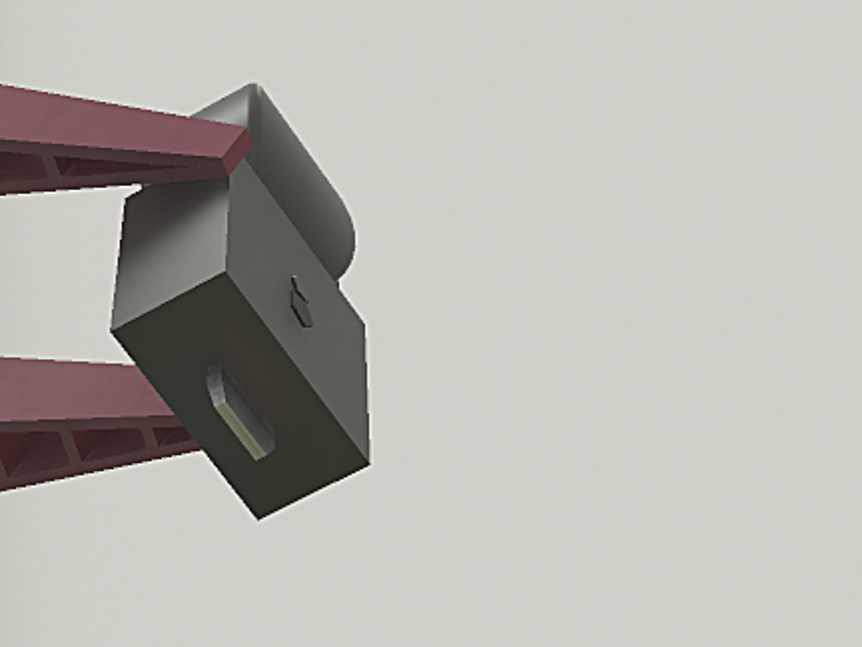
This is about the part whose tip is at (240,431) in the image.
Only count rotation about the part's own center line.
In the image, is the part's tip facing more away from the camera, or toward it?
Toward

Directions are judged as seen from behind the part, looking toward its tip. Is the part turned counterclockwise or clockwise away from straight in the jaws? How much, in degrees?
16° clockwise

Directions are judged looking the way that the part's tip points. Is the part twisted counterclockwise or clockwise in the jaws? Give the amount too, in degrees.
16° clockwise
